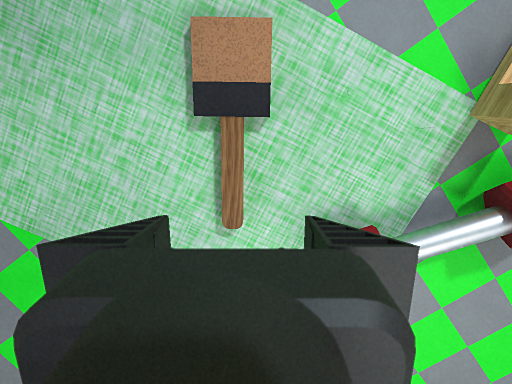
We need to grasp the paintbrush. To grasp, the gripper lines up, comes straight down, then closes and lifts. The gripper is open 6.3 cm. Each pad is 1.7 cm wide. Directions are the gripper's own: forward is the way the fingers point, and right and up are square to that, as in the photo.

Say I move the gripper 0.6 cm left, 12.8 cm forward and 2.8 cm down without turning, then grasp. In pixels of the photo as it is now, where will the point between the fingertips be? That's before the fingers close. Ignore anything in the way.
[240, 204]

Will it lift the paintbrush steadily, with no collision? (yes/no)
yes
